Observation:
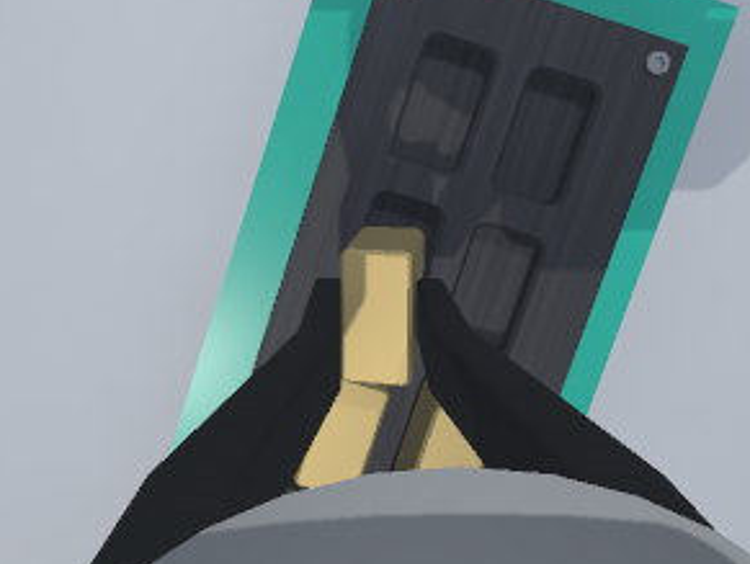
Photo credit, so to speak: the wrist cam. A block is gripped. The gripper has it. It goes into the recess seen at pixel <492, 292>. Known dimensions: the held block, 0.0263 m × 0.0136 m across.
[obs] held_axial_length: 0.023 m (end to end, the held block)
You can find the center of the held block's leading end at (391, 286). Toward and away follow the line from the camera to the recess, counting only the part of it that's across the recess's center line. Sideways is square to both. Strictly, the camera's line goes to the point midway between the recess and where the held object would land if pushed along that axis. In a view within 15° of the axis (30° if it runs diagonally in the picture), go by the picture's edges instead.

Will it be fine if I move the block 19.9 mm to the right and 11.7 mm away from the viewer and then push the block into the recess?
Not yet. Swing the block's back end 10° to the right and 5° away from the viewer, pivoting on its leading end. Twist it 18° clockwise, as seen from its back end. Then make that move, and push it straight in.

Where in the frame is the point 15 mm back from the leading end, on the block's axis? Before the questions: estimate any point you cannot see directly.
(381, 307)

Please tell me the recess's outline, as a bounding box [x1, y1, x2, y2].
[439, 224, 545, 359]

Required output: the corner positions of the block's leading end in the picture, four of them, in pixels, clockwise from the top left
(364, 228), (420, 231), (418, 344), (363, 340)

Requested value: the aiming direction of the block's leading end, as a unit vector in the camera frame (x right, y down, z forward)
[0.19, -0.11, 0.98]

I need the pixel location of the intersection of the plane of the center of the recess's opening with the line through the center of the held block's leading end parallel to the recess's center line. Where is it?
(389, 277)

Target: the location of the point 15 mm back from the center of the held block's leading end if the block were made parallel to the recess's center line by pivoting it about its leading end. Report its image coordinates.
(395, 308)
